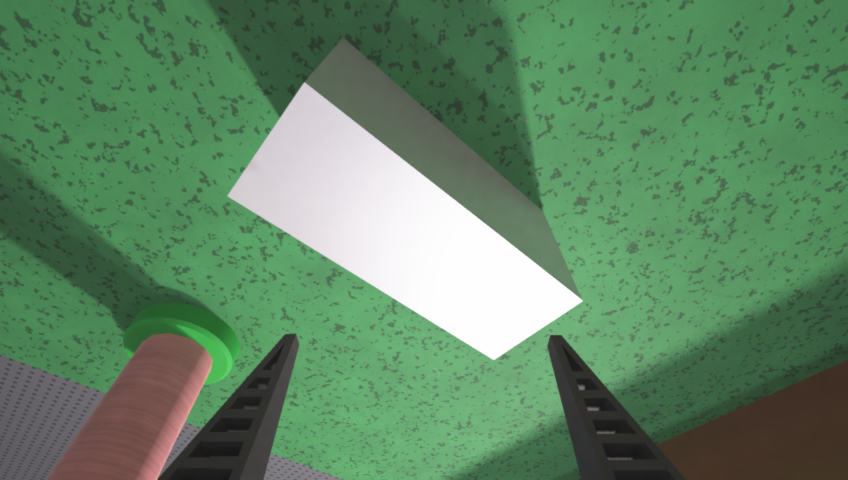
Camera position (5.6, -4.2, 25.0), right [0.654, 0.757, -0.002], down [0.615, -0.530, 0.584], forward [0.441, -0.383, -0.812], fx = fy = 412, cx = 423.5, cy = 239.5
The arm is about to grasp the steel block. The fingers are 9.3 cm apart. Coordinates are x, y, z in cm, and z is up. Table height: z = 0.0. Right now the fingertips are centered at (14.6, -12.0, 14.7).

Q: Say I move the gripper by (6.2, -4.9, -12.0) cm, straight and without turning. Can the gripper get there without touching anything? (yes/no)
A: no

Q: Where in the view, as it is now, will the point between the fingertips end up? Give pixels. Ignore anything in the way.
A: (429, 283)

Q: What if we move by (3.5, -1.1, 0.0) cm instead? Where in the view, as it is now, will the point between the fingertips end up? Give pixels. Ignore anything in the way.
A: (457, 394)

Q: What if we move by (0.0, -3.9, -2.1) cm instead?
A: (358, 341)

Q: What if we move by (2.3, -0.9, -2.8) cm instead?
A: (441, 326)

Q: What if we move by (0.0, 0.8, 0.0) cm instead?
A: (440, 330)

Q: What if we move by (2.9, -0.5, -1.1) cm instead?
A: (458, 358)

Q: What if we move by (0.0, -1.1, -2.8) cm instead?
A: (403, 301)

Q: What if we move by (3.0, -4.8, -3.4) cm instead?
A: (391, 358)

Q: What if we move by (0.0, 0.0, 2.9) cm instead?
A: (422, 412)
